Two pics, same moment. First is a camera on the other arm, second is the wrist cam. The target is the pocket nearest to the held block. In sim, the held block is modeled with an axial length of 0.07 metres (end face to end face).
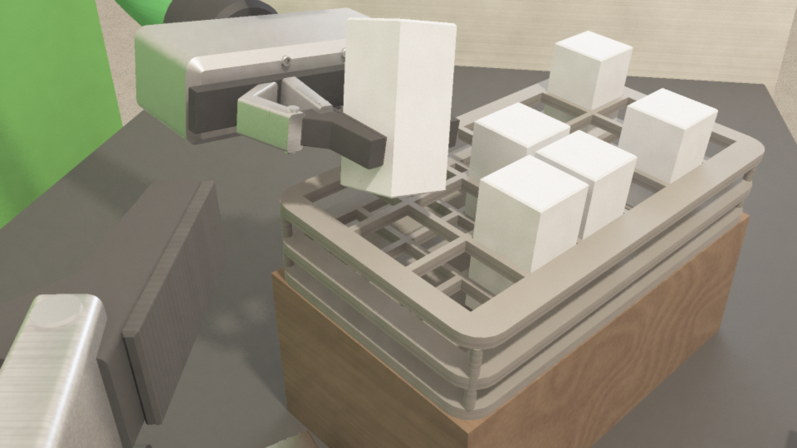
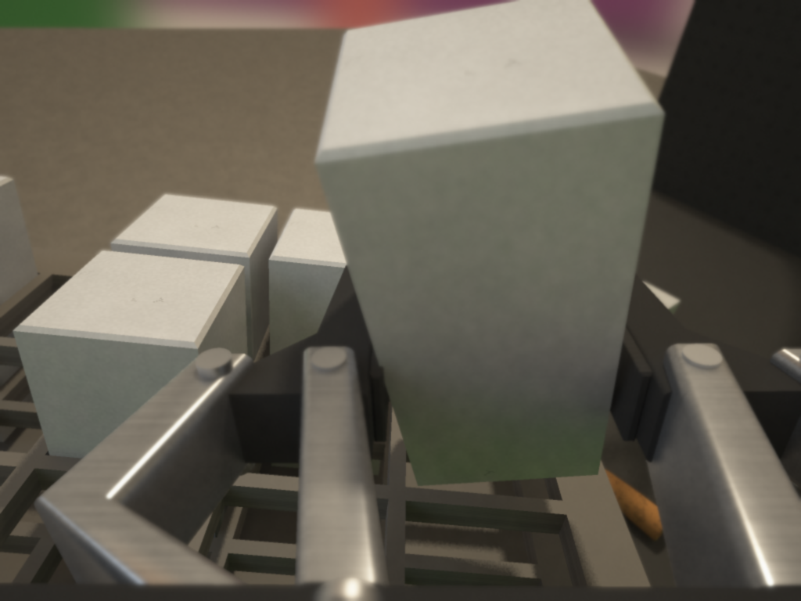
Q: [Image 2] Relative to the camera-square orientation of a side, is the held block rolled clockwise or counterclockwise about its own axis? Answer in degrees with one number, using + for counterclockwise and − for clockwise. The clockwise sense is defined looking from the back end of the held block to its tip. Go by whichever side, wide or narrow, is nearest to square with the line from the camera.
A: 2
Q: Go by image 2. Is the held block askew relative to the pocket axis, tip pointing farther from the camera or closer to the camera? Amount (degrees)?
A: farther, 19°
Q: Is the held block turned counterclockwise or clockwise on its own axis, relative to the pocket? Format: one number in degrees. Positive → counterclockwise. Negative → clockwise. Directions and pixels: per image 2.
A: 0
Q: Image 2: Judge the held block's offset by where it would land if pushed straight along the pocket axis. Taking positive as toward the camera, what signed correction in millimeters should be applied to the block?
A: -10.0 mm
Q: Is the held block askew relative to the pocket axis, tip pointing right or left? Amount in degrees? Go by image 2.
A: right, 11°
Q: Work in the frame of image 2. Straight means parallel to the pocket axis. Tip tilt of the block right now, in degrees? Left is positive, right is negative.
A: -11°
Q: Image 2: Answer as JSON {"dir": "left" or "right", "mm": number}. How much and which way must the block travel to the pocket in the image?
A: {"dir": "left", "mm": 2.6}
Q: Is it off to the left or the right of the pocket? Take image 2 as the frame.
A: right
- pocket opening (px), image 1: (406, 233)
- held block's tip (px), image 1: (392, 188)
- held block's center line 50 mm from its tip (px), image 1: (399, 69)
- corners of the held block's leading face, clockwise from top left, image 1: (343, 185), (394, 180), (442, 191), (391, 198)
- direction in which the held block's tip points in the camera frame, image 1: [-0.06, 0.97, 0.23]
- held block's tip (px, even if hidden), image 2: (496, 407)
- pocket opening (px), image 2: (476, 436)
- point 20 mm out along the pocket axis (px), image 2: (493, 368)
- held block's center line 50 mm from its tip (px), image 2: (480, 202)
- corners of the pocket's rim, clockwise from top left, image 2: (406, 384), (532, 396), (562, 500), (405, 486)
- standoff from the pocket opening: 18.1 mm
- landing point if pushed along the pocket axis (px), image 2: (480, 470)
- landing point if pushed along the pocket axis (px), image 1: (391, 223)
